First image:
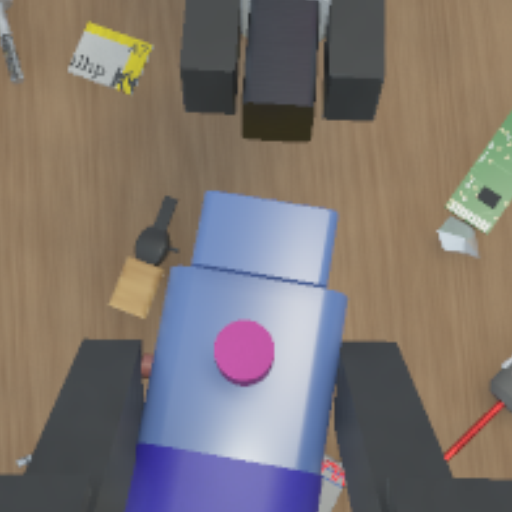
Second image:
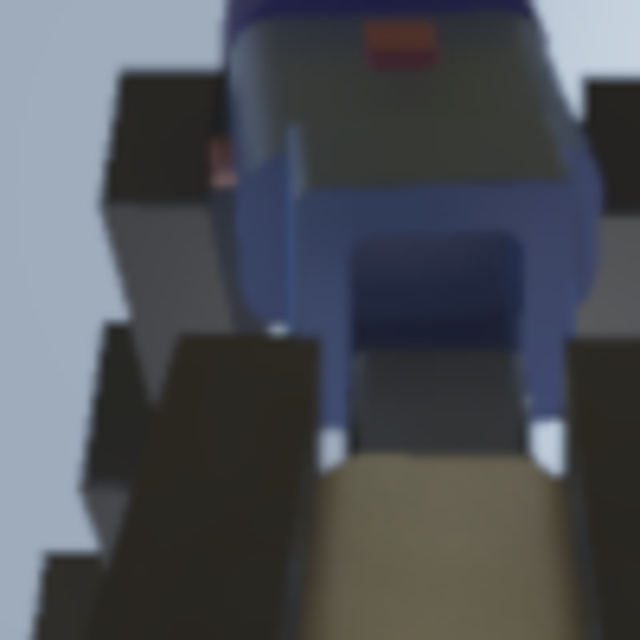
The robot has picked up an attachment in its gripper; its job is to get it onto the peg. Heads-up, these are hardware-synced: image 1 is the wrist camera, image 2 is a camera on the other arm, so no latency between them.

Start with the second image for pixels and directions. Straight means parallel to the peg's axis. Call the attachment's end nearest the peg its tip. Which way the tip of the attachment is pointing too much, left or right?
It points too much to the right.

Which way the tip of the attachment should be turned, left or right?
It should be turned to the left.

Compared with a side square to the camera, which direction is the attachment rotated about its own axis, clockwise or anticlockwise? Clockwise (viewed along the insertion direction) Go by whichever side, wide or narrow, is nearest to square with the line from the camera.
anticlockwise

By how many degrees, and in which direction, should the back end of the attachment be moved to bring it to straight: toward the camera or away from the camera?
9°, away from the camera

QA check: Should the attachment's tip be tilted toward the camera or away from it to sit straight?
The tip should be tilted 9° toward the camera.

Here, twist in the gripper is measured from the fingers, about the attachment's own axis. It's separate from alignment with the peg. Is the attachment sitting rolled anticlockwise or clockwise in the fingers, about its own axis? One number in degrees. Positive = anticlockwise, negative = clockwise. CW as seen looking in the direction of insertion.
+1

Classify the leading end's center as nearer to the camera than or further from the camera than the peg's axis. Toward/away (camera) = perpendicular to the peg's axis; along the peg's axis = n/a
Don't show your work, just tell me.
nearer

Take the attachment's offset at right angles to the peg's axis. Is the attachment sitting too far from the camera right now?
No
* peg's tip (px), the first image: (277, 123)
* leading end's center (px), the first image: (270, 218)
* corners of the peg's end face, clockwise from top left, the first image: (241, 101), (315, 106), (310, 143), (241, 139)
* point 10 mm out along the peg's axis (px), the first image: (274, 167)
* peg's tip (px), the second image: (437, 431)
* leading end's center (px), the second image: (436, 310)
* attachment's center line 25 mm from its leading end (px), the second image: (410, 188)
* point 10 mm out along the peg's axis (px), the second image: (436, 385)
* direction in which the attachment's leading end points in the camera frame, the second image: [0.09, 0.44, -0.89]
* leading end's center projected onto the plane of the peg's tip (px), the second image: (438, 393)
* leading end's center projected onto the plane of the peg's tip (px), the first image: (276, 131)
